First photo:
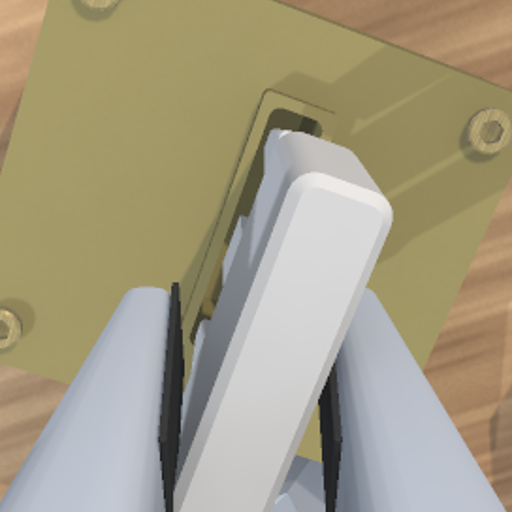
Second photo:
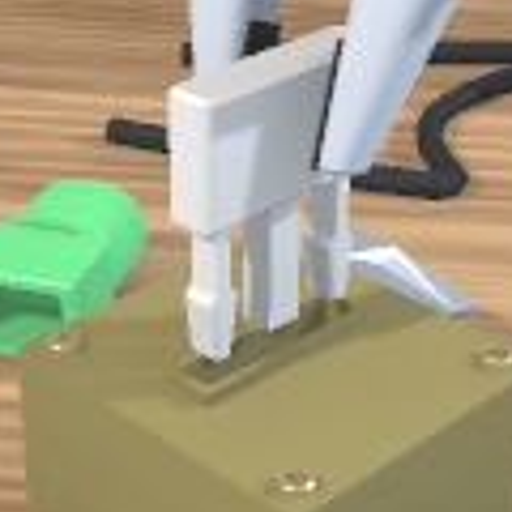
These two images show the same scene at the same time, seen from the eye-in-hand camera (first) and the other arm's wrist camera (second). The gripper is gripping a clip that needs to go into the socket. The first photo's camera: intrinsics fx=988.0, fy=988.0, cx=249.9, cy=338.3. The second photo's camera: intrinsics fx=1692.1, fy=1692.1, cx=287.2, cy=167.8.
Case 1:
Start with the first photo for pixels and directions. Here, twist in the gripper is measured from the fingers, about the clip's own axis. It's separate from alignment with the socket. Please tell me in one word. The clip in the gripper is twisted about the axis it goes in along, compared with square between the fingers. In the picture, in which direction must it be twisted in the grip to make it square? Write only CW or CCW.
CCW
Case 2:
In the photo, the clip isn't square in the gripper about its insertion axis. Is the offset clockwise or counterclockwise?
Clockwise
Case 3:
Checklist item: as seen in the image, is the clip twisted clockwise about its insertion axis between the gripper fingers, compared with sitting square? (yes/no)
Yes
